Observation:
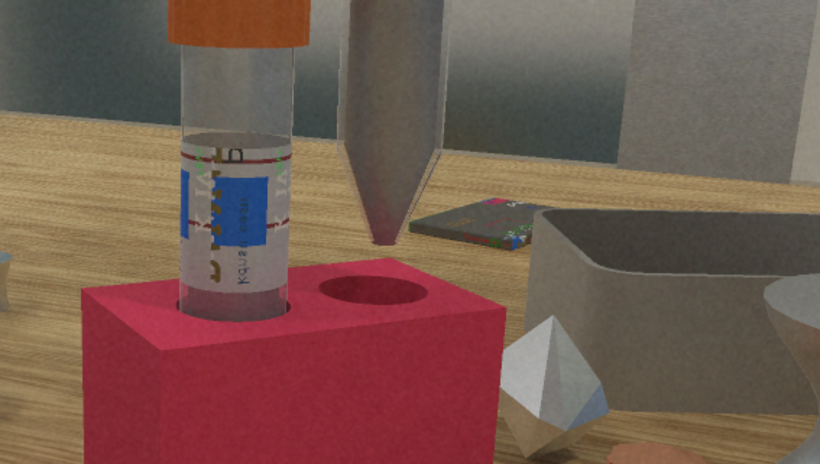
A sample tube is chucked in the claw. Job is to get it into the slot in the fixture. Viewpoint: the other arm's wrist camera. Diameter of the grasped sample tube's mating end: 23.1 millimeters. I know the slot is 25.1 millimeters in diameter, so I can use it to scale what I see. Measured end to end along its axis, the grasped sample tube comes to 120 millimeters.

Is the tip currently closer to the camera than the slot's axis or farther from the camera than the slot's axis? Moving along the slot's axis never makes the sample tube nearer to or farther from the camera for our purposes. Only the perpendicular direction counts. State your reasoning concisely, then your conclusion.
Tip at (384, 242), slot at (373, 289)
Gap along the axis ≈ 11.6 mm
Pushed straight in, it lands at (381, 292)
Its miss has a component of 2.9 px closer to the camera
Scale that way ≈ 1.16 px/mm
Offset = 2.9 / 1.16 = 2.5 mm
=> closer
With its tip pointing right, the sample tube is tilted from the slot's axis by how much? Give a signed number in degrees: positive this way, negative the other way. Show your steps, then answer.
Tip at (384, 242)
50 mm back along its center line: (396, 12)
If it were straight, that would be at (397, 12)
The difference has a component of 0.9 px left
At about 4.76 px/mm, that's 0.9 / 4.76 = 0.2 mm
Its upper end leans asin(0.2 / 50) = 0° that way
=> 0
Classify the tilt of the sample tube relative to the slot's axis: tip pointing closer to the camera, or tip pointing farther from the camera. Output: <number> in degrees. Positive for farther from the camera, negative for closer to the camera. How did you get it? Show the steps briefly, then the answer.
If it were straight, the sample tube would be seen about 77° from end-on
It's seen about 76° from end-on
Its upper end leans 77 - 76 = 1° closer to the camera, so its tip points farther from the camera
=> 1
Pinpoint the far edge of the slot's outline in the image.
(374, 275)
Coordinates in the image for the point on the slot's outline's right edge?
(428, 292)
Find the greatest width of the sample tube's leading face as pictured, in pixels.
26 px
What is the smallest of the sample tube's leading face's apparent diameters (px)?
6 px
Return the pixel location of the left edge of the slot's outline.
(318, 286)
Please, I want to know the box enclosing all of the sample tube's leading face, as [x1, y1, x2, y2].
[371, 239, 397, 246]
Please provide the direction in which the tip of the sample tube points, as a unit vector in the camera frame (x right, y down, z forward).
[-0.02, 0.95, 0.31]
